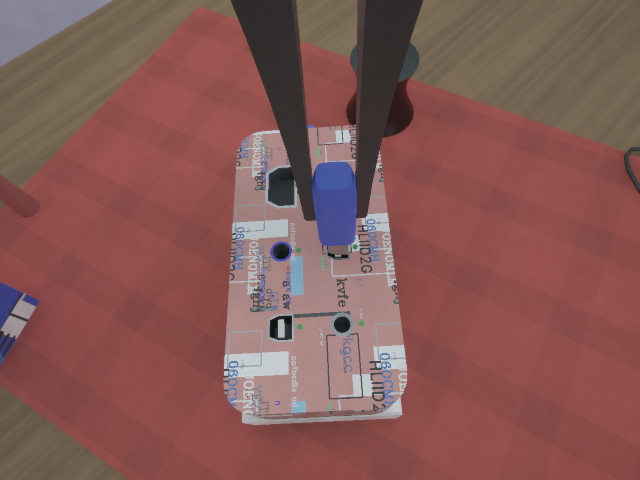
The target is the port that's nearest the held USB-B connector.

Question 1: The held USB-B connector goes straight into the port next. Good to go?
Yes. It's lined up and straight, so push it straight in.
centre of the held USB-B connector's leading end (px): [337, 245]
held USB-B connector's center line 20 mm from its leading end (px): [336, 220]
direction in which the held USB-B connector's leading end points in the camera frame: [0.06, 0.44, 0.89]
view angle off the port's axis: 24.4 degrees
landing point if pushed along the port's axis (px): [337, 247]
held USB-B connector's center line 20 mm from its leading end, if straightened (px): [336, 220]
